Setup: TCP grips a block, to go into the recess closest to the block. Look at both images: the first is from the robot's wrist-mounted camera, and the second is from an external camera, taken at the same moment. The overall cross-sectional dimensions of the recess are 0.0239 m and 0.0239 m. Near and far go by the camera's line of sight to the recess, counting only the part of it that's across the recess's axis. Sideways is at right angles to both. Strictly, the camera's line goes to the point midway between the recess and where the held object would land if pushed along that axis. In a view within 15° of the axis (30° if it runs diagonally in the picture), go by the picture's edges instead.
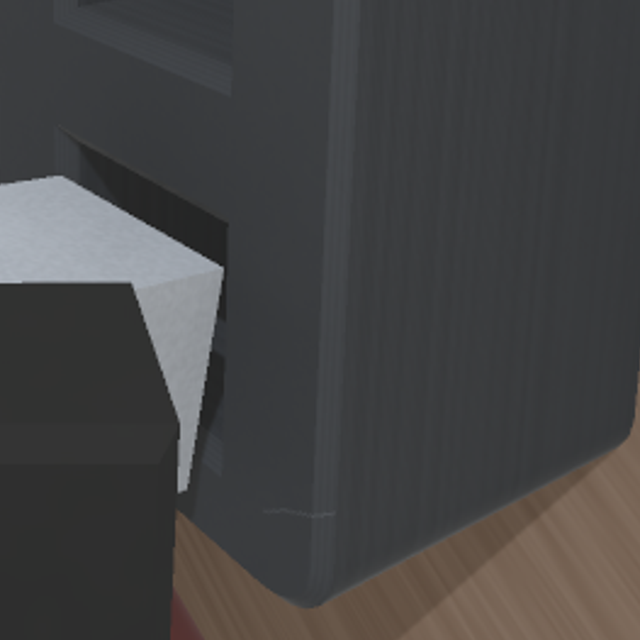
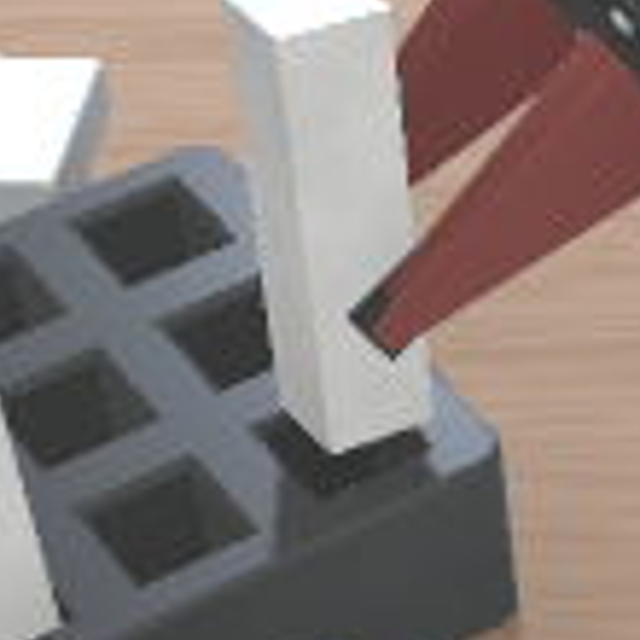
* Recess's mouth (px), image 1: x=131, y=287
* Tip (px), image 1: x=120, y=322
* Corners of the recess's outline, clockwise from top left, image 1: x=64, y=145, x=212, y=228, x=208, y=449, x=65, y=335
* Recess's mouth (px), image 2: x=340, y=437
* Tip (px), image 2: x=356, y=411
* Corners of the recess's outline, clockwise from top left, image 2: x=258, y=428, x=360, y=381, x=422, y=446, x=318, y=495
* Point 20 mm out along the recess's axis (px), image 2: x=327, y=362
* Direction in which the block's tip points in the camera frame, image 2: [0.00, 0.76, 0.65]
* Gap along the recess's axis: 5.1 mm
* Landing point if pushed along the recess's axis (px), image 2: x=359, y=429
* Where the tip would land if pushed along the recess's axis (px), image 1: x=159, y=309

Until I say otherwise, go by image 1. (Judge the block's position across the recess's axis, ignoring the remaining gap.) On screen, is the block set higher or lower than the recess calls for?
lower

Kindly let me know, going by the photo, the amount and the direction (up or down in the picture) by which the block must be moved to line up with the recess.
Up, 2.9 mm

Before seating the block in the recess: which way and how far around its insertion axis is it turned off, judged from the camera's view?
clockwise 2°

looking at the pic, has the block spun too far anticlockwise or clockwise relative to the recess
clockwise

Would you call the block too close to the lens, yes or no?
Yes

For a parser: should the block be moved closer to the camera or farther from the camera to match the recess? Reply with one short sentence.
It should be moved farther from the camera.

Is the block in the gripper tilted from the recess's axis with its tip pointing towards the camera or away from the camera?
Away

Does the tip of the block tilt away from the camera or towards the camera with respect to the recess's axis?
Away

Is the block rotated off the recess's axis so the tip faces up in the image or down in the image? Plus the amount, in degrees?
3° down

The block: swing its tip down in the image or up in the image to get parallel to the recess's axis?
Up
